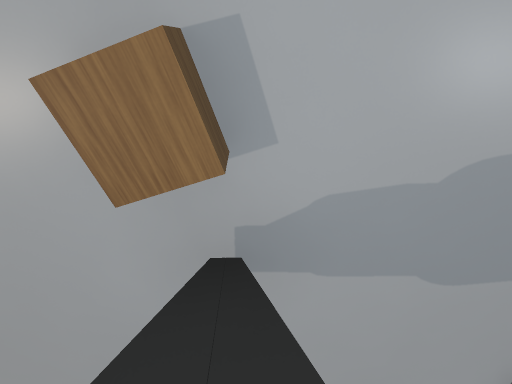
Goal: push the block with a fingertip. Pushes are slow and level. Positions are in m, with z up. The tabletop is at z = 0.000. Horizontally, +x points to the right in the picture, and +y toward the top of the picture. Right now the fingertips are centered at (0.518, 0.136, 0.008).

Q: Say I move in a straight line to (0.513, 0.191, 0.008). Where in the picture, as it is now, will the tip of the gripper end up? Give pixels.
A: (202, 134)

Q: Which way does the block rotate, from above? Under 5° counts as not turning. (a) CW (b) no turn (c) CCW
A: c
